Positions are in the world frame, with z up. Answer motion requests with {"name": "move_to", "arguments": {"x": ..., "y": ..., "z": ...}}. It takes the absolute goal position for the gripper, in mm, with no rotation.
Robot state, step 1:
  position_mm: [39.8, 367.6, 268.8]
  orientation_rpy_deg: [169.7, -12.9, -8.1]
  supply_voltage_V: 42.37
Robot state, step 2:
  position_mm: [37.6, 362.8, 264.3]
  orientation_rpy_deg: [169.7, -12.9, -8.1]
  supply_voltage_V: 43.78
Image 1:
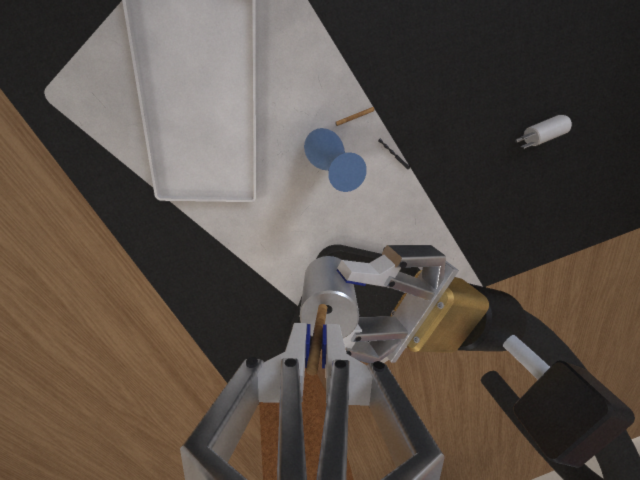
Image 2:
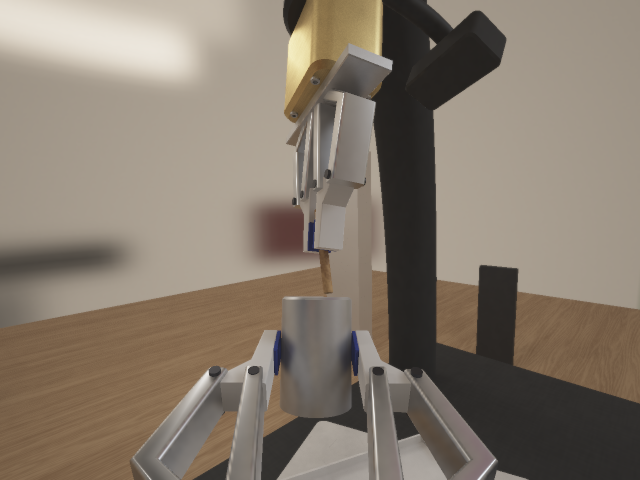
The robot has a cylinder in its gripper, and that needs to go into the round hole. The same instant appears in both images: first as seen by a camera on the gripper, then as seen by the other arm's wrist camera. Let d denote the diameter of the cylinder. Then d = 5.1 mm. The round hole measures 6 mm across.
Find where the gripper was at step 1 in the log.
[39.8, 367.6, 268.8]
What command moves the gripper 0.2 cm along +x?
{"name": "move_to", "arguments": {"x": 39.6, "y": 362.8, "z": 264.3}}
